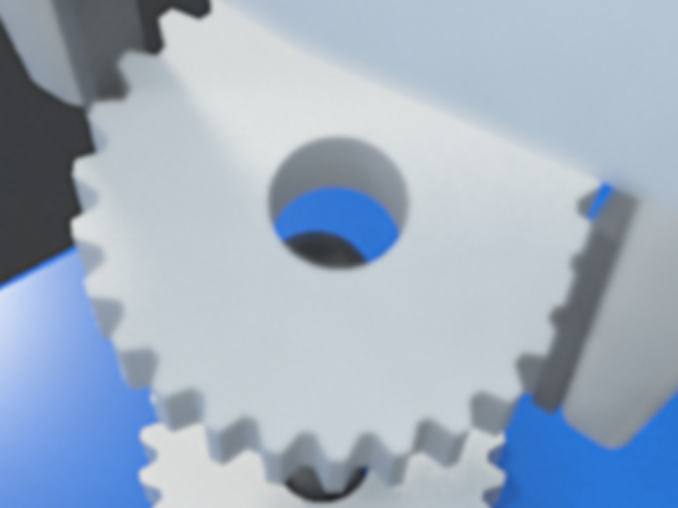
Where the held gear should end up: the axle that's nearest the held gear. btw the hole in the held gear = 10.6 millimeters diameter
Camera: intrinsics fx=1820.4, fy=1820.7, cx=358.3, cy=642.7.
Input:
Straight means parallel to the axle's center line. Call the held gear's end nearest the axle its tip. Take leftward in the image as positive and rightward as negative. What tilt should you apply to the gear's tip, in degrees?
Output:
-2°
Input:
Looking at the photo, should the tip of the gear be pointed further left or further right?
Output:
It should be pointed further right.
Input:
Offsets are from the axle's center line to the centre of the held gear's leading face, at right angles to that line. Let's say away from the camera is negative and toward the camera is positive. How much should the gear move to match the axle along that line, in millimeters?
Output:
+2 mm
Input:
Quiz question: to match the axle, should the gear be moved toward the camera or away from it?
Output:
Toward it
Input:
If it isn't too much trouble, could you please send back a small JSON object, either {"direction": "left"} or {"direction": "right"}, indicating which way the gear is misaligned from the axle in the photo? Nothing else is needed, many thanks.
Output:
{"direction": "right"}
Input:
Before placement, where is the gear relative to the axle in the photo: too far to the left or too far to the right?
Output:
It's too far to the right.
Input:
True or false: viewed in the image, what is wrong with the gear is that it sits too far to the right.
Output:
True
